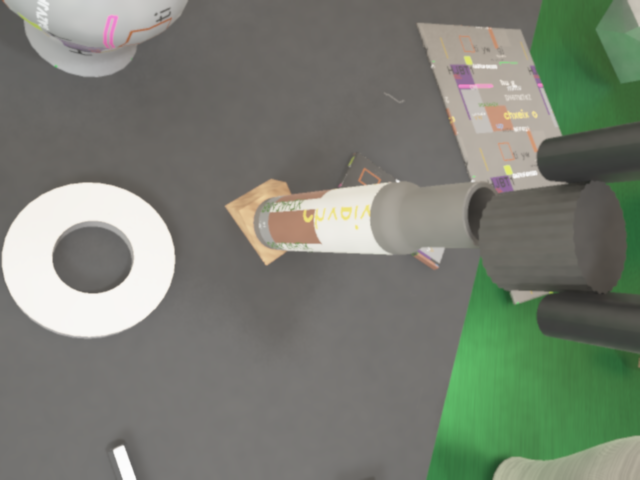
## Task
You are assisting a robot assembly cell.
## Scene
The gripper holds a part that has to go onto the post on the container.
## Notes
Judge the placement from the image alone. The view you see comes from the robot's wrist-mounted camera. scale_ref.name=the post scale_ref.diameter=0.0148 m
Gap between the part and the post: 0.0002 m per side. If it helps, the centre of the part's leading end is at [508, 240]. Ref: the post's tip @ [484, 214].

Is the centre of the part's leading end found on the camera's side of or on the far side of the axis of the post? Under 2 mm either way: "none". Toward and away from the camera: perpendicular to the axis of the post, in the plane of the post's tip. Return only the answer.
none
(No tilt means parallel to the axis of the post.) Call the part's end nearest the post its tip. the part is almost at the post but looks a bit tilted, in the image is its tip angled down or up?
its tip is angled down.
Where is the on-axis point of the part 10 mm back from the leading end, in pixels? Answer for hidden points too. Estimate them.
[554, 238]
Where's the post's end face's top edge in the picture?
[484, 180]
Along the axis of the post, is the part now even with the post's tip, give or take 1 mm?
no
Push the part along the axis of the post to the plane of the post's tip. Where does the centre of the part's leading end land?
[485, 240]
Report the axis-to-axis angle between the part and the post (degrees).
3
